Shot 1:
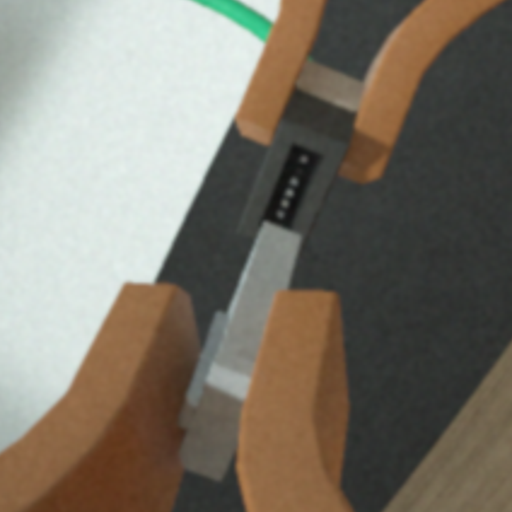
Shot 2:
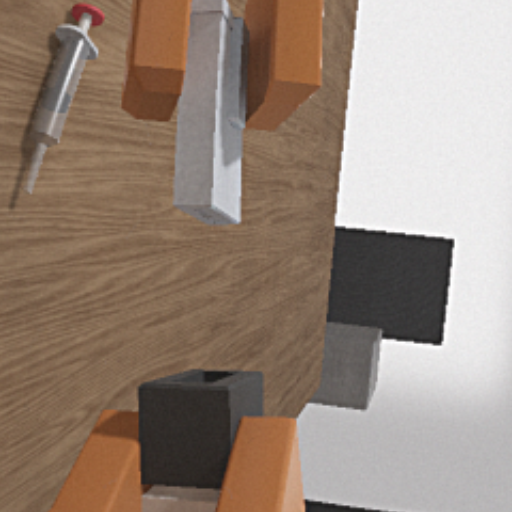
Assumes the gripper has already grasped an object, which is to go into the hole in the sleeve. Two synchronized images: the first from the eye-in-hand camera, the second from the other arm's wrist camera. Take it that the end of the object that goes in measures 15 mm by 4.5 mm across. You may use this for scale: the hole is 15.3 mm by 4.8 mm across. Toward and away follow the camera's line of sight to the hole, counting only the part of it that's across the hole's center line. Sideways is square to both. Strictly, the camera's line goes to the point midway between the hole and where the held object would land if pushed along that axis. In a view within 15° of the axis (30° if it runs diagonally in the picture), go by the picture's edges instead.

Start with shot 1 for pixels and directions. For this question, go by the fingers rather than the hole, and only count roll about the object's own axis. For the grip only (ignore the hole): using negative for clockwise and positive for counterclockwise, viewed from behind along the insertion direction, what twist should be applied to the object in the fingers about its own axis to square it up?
24°
